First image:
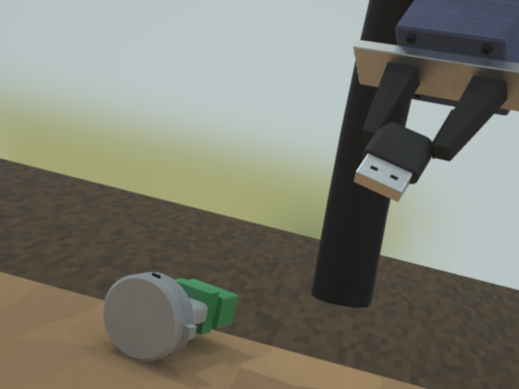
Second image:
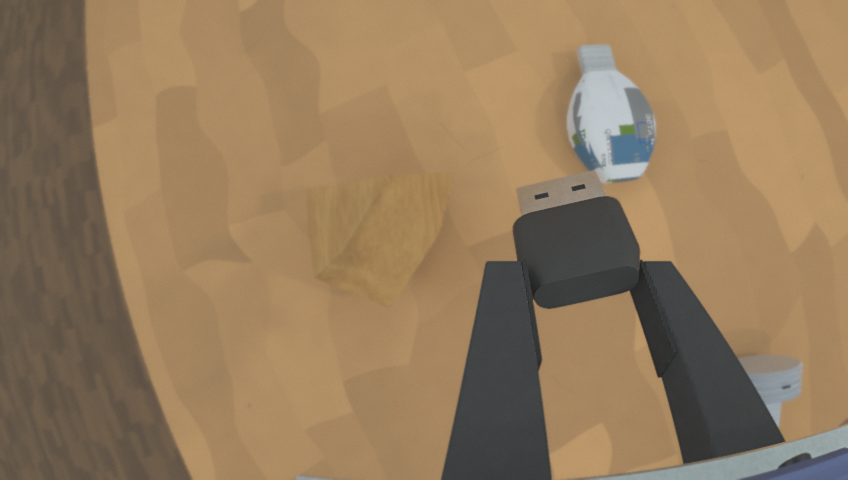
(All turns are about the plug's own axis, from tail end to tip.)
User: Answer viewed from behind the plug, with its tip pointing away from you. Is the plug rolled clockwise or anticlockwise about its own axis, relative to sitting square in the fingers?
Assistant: anticlockwise

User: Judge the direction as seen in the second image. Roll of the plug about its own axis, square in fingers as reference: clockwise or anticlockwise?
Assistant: anticlockwise

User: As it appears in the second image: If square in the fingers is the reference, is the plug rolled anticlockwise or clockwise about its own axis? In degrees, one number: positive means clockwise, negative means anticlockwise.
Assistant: -17
